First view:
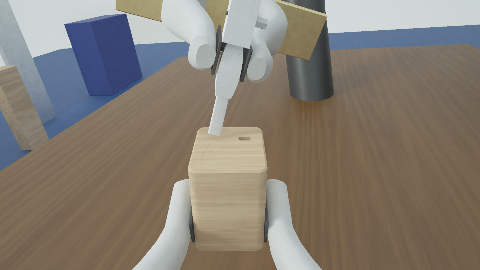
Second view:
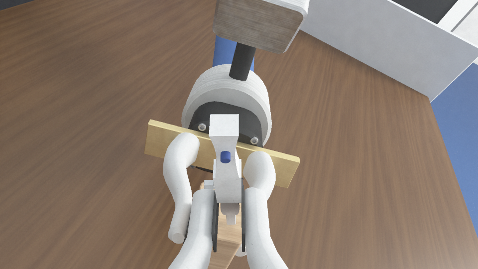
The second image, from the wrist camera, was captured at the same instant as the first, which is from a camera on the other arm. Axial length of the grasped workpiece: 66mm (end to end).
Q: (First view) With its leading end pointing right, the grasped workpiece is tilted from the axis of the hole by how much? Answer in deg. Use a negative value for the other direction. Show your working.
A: Leading end at [214, 134]
30 mm back along its center line: [237, 36]
If it were straight, that would be at [209, 34]
The difference has a component of 26.9 px right
At about 3.63 px/mm, that's 26.9 / 3.63 = 7.4 mm
Its back end leans asin(7.4 / 30) = 14° that way, so its leading end points left
Final answer: -14
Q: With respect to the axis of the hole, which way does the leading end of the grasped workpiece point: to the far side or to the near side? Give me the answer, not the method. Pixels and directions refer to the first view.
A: Near side
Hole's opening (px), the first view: [245, 138]
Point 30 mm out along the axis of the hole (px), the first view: [246, 39]
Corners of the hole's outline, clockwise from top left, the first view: [238, 137], [251, 137], [251, 140], [238, 140]
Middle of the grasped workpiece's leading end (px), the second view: [231, 222]
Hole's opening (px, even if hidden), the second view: [208, 217]
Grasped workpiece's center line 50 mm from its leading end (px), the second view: [226, 160]
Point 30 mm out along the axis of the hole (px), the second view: [224, 171]
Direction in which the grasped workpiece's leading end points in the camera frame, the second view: [0.00, 0.57, 0.82]
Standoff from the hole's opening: 1.1 mm
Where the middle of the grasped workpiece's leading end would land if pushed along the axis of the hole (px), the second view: [230, 223]
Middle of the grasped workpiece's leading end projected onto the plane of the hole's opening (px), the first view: [214, 137]
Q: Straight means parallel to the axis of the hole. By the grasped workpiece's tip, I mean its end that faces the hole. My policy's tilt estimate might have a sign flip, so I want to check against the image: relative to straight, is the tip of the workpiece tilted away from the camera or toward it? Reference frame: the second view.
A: The tip is tilted away from the camera.
